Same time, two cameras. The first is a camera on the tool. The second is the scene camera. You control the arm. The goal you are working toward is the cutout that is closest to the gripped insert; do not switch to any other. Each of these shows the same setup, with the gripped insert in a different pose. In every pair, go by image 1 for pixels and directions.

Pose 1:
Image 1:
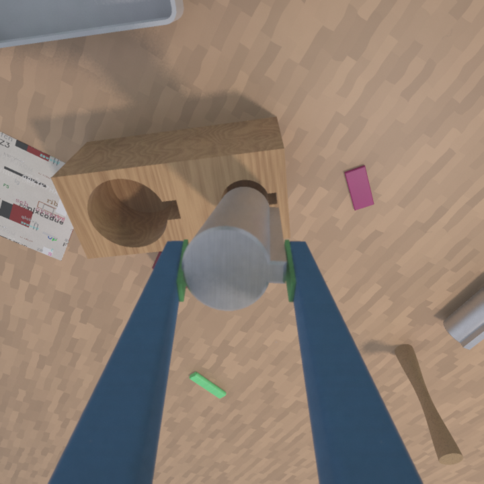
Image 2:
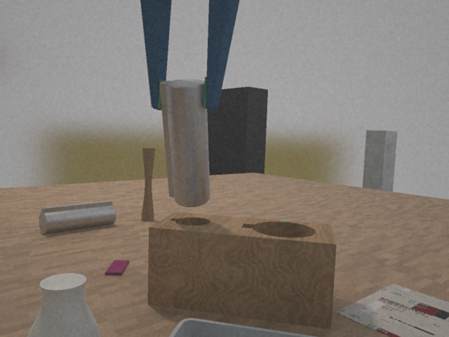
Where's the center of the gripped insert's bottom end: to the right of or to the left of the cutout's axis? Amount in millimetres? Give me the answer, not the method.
0.6 mm left
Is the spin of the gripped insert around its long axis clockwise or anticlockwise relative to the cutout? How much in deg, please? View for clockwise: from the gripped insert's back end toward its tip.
8° clockwise
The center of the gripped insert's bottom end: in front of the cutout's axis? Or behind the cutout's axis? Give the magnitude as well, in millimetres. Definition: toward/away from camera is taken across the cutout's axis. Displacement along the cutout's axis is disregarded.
4.0 mm in front
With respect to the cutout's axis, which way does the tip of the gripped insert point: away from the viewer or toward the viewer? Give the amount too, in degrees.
19° away
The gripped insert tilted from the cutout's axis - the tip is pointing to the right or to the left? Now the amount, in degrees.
3° right
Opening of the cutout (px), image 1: (245, 201)

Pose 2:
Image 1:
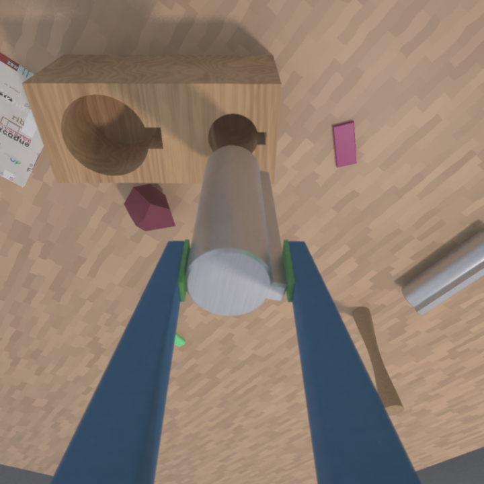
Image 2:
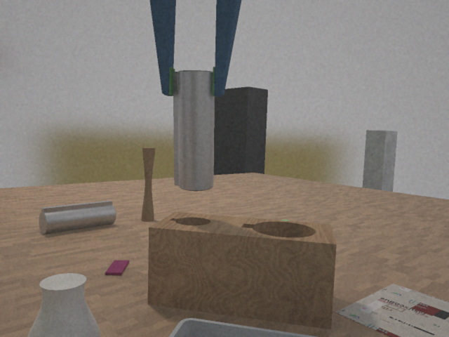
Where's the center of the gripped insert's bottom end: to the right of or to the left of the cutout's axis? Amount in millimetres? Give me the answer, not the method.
0.1 mm left
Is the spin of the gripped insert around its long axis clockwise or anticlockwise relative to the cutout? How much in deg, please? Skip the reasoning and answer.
11° clockwise
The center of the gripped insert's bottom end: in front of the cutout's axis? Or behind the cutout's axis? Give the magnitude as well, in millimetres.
6.5 mm behind
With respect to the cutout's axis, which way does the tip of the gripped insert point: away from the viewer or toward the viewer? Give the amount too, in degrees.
6° away
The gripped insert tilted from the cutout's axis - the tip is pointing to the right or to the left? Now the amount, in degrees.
0°
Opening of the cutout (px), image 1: (233, 138)

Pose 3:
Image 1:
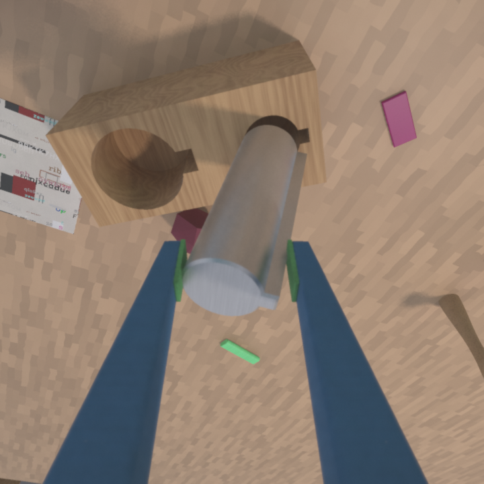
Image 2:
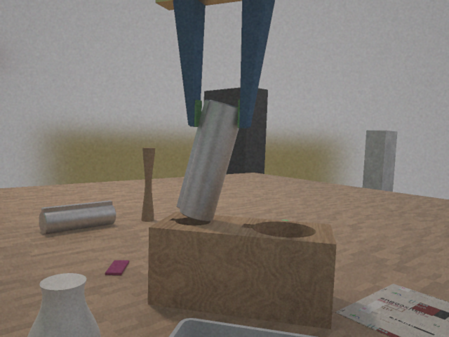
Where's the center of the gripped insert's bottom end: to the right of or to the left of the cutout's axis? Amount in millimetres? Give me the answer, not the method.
2.2 mm left
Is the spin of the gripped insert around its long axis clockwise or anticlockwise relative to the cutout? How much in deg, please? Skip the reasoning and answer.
20° clockwise
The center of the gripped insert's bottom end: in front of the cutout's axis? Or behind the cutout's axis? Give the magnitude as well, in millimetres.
1.8 mm behind
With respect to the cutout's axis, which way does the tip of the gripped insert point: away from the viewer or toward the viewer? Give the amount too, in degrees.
1° toward
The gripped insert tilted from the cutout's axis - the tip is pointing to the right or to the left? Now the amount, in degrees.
14° right
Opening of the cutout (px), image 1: (271, 143)

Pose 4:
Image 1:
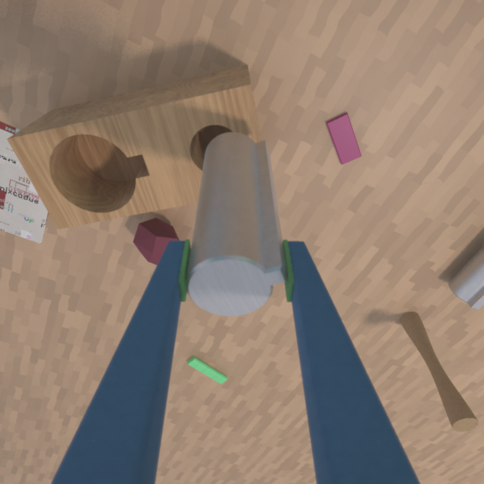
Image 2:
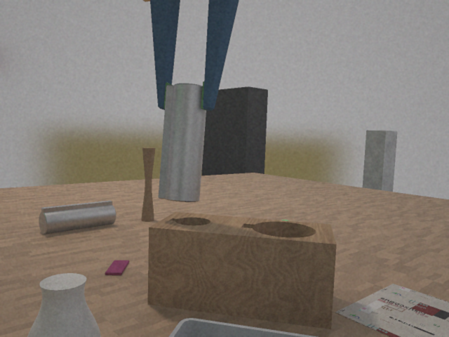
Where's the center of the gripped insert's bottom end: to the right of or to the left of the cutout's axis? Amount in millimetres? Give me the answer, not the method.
9.9 mm right
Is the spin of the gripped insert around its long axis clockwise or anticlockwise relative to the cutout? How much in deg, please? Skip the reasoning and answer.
9° anticlockwise
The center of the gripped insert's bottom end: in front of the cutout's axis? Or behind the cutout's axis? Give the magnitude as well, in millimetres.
3.6 mm in front
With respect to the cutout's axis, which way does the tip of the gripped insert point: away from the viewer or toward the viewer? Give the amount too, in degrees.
6° toward
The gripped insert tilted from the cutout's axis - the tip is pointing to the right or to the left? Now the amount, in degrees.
0°
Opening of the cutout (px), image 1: (215, 150)

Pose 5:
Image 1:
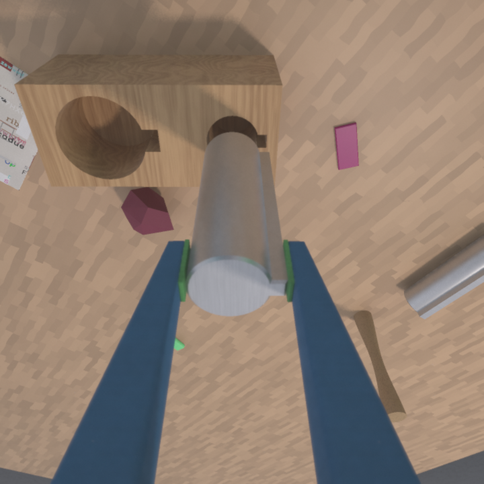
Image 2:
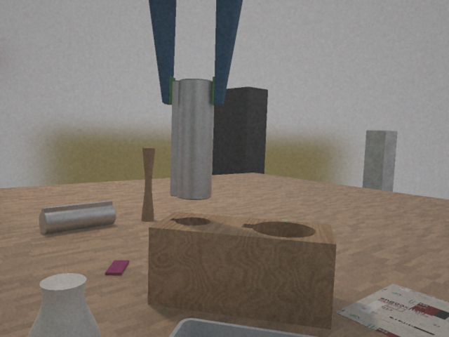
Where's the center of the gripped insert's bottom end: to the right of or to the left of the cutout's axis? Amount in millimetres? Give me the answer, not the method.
0.0 mm
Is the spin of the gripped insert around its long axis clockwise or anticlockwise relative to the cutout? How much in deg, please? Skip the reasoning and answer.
0°
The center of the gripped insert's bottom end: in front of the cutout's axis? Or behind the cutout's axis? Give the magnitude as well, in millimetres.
0.0 mm
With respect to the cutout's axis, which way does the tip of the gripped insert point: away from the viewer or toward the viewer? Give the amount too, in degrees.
0°
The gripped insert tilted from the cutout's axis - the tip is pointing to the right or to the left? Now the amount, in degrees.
0°
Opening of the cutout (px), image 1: (232, 141)
